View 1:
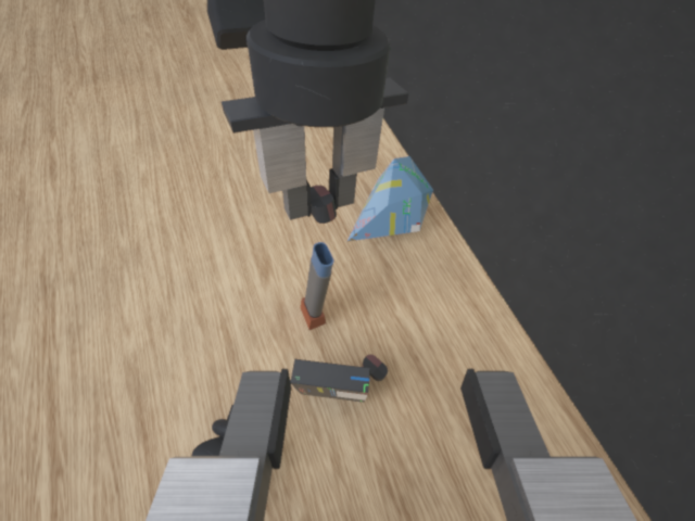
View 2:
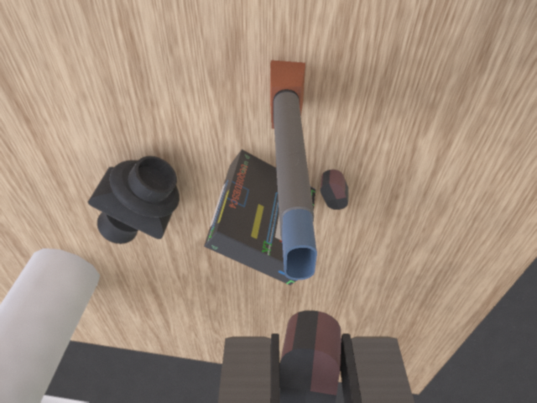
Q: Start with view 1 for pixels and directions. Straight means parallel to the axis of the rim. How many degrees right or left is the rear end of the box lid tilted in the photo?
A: 19° left.
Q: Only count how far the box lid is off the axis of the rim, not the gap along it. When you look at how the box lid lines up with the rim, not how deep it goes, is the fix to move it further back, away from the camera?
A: No
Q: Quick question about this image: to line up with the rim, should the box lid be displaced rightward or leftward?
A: It should be displaced rightward.
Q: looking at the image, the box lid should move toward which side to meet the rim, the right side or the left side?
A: the right side
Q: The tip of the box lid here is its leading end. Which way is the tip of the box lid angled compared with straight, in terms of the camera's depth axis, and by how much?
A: Toward the camera, 11°
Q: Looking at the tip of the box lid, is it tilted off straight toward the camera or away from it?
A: Toward
